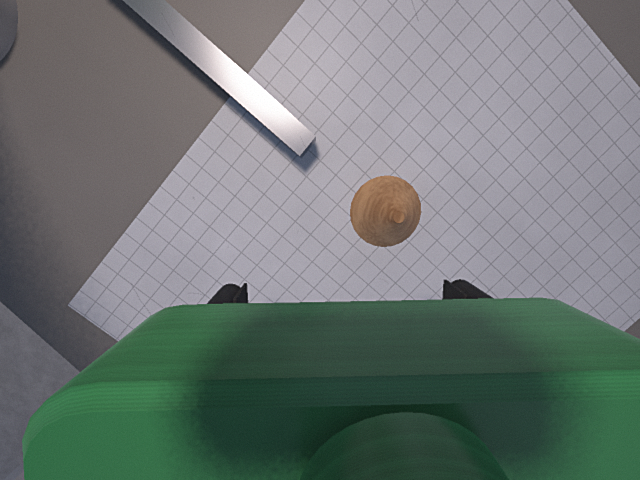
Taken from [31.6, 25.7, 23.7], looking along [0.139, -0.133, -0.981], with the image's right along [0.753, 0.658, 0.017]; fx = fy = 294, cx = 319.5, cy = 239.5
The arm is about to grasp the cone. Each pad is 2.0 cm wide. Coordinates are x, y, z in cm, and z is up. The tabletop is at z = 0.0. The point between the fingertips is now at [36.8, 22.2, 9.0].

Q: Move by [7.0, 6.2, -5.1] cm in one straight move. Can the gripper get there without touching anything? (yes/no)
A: yes

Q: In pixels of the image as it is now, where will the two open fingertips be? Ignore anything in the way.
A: [397, 271] and [542, 268]

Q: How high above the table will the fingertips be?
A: 3.9 cm
